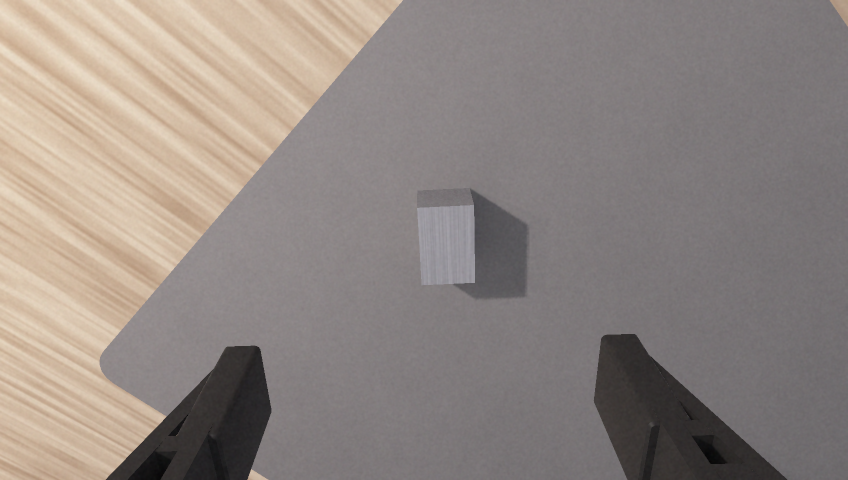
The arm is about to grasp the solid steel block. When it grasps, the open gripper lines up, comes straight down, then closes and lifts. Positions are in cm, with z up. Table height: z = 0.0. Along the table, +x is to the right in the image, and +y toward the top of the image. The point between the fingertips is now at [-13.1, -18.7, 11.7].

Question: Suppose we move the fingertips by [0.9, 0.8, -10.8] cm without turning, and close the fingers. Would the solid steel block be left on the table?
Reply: No
